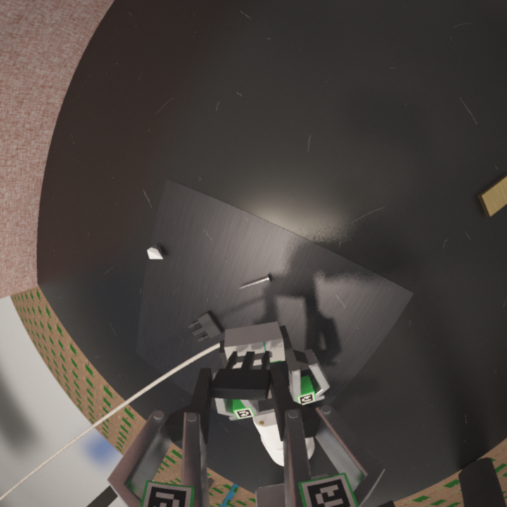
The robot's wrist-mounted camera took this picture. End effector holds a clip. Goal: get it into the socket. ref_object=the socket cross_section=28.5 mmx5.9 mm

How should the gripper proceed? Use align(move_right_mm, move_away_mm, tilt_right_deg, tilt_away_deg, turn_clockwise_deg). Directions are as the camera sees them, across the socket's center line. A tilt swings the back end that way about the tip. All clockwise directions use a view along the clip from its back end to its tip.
align(0.5, 7.6, 12, 7, -2)
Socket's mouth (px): (252, 357)
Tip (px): (251, 353)
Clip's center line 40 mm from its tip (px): (238, 390)
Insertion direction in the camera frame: [-0.07, -0.22, 0.97]
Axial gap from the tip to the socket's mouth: 5 mm
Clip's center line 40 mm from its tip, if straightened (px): (255, 396)
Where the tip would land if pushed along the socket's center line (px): (250, 349)
